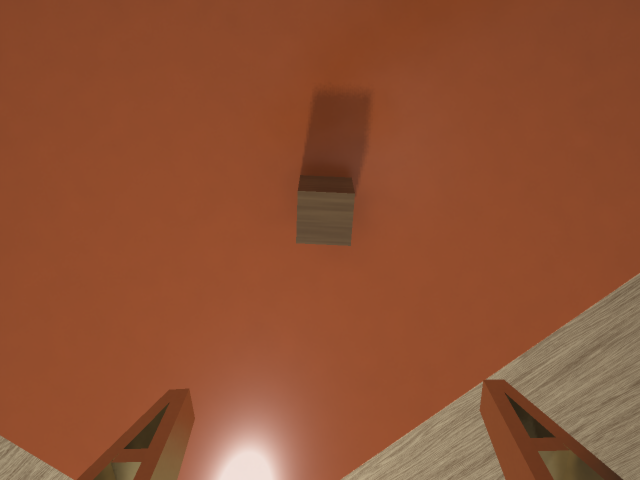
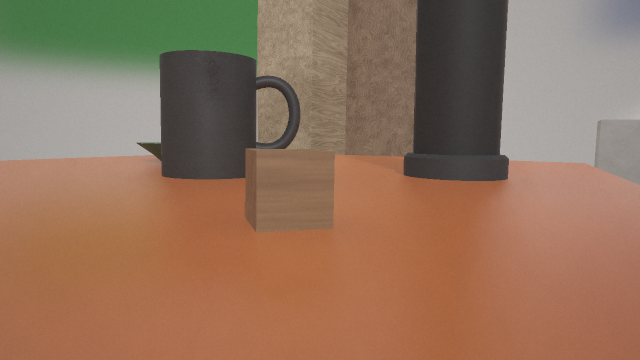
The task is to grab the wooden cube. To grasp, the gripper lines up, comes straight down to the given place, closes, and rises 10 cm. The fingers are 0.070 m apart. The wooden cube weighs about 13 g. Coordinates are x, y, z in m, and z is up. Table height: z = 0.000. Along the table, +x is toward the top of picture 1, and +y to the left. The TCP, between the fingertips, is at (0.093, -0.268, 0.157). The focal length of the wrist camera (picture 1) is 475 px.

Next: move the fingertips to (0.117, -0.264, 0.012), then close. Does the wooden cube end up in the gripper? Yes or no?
No

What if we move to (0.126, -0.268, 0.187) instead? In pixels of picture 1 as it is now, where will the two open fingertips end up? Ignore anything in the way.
(120, 378) and (571, 365)
